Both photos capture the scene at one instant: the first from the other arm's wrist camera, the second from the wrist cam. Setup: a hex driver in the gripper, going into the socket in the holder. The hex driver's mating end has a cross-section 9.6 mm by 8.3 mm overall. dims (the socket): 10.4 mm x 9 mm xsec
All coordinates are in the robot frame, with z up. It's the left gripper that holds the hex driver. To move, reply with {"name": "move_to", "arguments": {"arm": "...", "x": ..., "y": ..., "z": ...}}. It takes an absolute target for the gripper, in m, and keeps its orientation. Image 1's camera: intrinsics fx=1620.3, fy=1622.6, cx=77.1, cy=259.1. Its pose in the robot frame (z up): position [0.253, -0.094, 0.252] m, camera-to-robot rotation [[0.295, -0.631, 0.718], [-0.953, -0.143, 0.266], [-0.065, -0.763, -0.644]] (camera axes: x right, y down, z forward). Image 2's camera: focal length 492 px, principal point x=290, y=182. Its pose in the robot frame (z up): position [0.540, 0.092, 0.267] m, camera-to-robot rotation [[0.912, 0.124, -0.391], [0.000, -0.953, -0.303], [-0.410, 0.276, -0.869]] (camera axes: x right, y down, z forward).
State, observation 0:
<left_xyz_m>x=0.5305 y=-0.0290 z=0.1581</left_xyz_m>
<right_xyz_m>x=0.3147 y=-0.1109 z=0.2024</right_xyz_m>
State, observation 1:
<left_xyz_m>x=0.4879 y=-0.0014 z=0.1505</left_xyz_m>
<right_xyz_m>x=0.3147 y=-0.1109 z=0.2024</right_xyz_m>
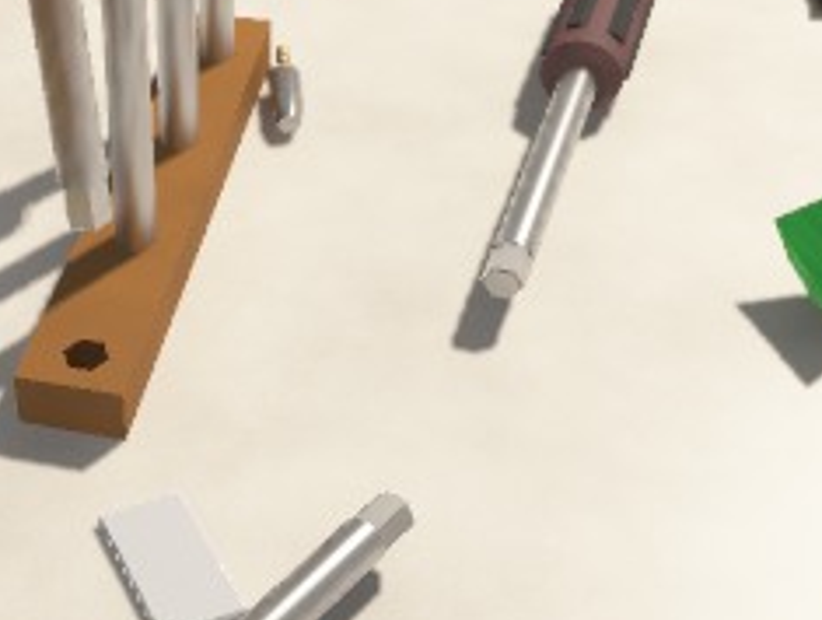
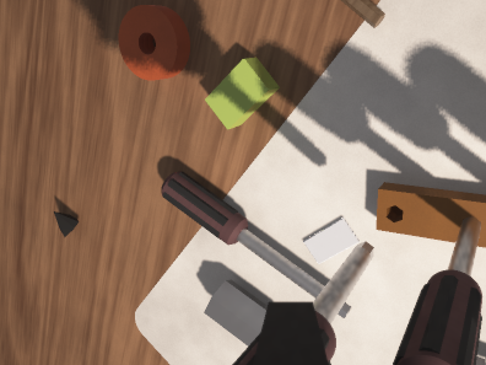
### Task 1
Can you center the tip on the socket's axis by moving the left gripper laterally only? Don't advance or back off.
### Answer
{"name": "move_to", "arguments": {"arm": "left", "x": 0.4923, "y": 0.0033, "z": 0.1505}}
